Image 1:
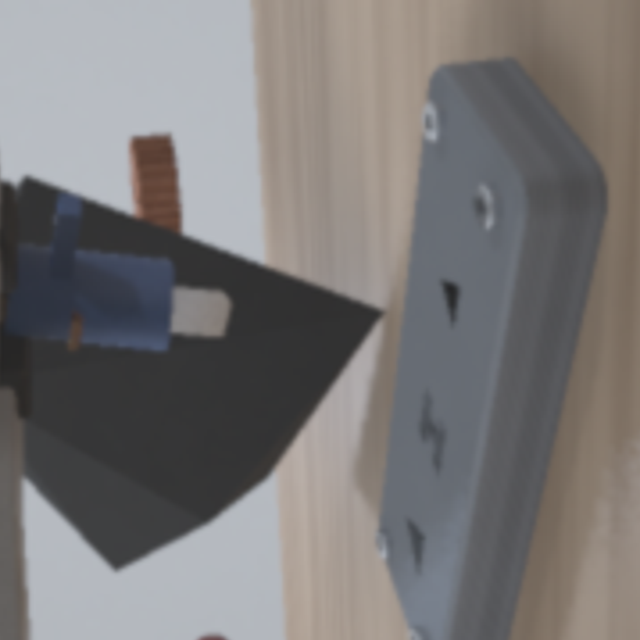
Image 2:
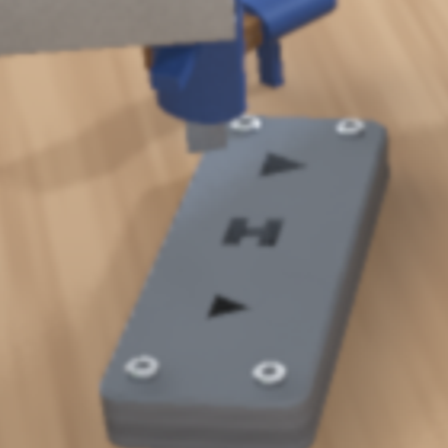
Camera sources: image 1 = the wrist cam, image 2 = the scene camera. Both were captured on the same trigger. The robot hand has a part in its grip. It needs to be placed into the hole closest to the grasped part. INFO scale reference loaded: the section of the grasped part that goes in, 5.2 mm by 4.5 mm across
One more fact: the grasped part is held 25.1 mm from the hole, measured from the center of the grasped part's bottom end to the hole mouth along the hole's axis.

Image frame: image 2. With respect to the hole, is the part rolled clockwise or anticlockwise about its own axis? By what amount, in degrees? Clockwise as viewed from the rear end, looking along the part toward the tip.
Clockwise, 6 degrees
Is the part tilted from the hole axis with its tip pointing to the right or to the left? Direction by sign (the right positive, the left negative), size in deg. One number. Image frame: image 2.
-2
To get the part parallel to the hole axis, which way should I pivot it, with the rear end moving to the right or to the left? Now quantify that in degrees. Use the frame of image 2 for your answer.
Left, 2 degrees
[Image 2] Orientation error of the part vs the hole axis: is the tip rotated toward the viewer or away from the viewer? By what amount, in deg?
Away, 12 degrees
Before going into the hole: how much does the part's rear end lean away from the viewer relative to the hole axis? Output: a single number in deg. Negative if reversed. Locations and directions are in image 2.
-12
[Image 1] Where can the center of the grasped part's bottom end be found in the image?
(226, 311)
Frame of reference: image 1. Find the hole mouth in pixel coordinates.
(451, 298)
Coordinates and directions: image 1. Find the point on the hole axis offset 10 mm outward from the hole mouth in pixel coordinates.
(362, 307)
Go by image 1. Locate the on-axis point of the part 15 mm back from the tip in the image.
(91, 297)
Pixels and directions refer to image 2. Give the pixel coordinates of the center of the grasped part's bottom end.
(204, 144)
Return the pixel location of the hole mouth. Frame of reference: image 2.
(224, 306)
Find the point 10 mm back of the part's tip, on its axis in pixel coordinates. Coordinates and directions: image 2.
(200, 80)
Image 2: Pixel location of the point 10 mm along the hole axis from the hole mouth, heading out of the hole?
(216, 242)
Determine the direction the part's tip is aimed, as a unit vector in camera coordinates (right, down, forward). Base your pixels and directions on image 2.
[-0.09, 0.63, 0.77]
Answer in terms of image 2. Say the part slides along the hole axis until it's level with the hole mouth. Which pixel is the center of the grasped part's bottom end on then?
(224, 311)
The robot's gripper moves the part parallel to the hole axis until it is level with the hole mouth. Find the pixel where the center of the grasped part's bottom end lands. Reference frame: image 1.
(451, 288)
